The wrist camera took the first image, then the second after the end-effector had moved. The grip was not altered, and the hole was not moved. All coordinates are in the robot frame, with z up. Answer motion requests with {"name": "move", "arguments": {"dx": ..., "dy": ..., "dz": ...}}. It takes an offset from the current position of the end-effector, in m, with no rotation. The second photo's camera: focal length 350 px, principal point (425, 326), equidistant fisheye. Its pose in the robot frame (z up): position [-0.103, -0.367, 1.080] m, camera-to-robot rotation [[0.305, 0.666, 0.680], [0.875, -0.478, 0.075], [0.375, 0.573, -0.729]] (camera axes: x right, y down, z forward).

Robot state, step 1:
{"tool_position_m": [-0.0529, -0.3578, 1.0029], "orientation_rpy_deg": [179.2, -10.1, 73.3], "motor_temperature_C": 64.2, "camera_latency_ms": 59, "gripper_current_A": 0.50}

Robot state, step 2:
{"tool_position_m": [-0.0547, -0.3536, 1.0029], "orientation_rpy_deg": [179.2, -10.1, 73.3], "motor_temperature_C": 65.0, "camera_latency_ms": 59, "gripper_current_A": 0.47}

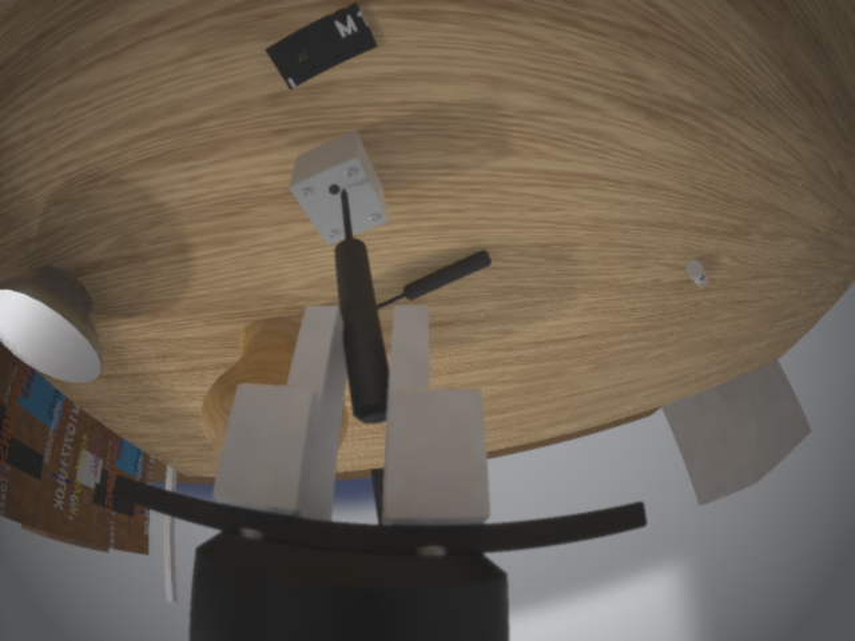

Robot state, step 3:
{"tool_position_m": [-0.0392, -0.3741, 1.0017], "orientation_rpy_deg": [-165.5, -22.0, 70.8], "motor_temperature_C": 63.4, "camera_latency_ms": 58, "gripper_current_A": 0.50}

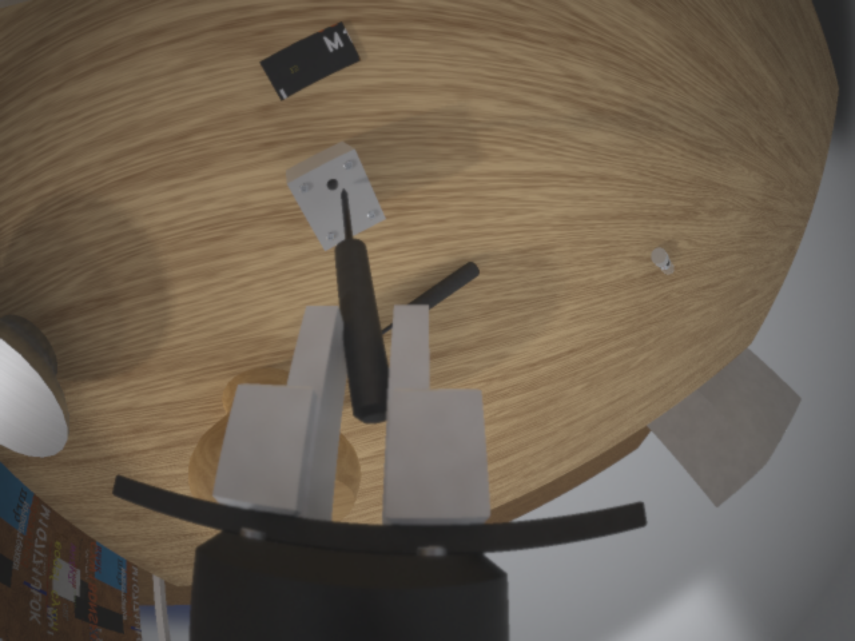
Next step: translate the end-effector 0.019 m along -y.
{"name": "move", "arguments": {"dx": 0.0000, "dy": -0.0190, "dz": 0.0000}}
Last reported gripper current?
0.50 A
